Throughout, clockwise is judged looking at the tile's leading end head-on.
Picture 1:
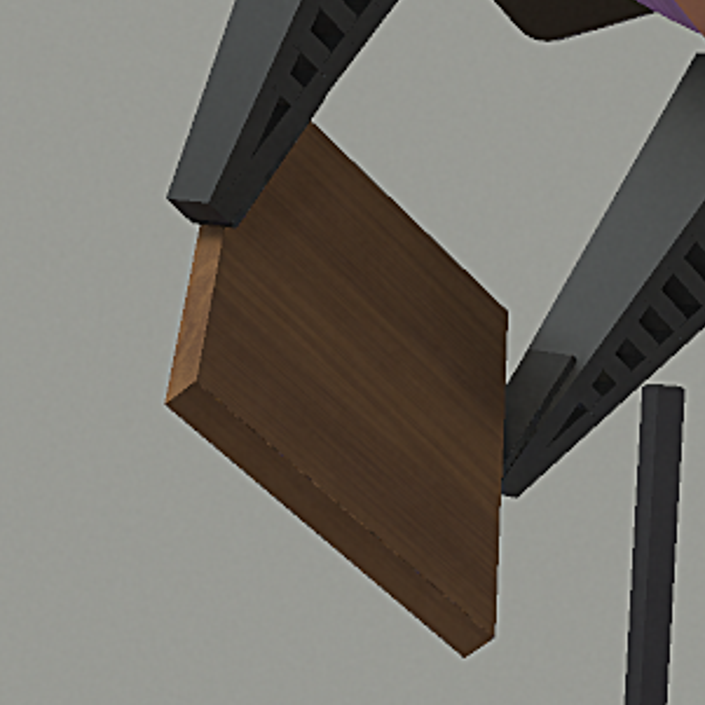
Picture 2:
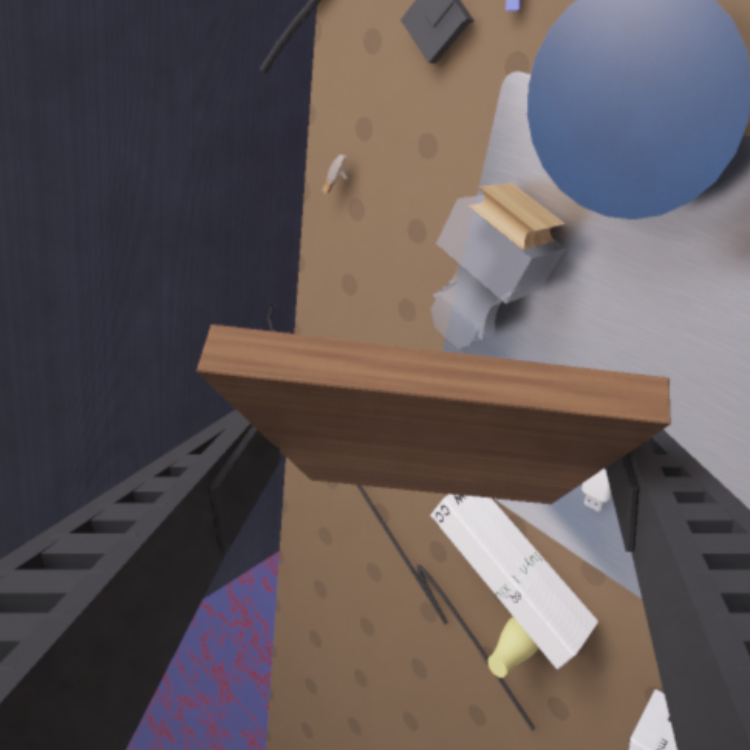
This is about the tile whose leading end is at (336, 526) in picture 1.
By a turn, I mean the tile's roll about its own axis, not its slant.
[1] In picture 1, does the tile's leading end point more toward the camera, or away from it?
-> toward
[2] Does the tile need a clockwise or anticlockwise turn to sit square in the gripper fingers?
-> clockwise
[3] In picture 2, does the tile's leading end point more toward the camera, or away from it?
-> away
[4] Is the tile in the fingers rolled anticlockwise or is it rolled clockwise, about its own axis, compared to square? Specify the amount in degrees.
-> anticlockwise, 5°
